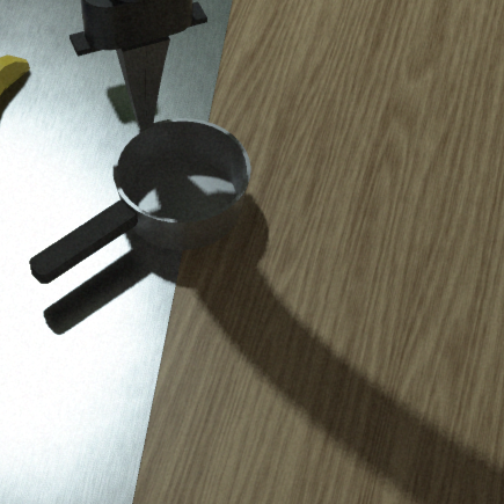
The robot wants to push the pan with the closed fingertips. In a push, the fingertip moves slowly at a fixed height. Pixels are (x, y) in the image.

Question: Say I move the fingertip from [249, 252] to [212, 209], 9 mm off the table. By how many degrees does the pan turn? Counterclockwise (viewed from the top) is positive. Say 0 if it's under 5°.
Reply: 11
